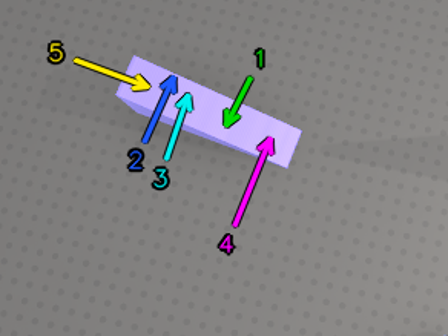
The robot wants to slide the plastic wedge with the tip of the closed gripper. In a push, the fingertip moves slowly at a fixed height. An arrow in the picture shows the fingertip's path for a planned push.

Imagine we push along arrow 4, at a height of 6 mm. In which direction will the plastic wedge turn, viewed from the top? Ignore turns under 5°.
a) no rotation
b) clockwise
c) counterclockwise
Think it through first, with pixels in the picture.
The push goes from (235, 224) to (269, 139).
In the picture, it goes mostly up.
The center of mass is at (192, 108). Projected to the push's height, it's at (195, 111).
The push's line passes right of the center of mass.
Pushing up, right of the center of mass, turns it counterclockwise.
Answer: c
